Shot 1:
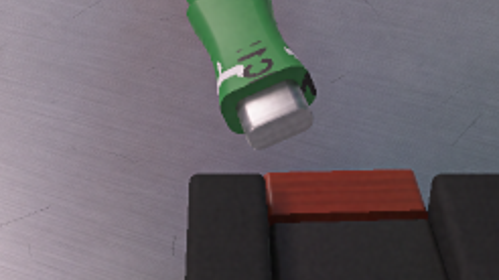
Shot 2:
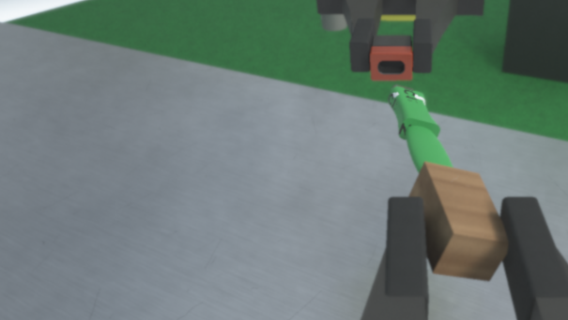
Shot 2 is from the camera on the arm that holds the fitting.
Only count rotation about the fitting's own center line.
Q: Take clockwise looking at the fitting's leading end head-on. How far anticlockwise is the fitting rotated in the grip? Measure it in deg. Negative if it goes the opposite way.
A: +21
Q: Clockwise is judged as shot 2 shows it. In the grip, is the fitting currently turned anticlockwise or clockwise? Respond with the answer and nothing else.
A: clockwise
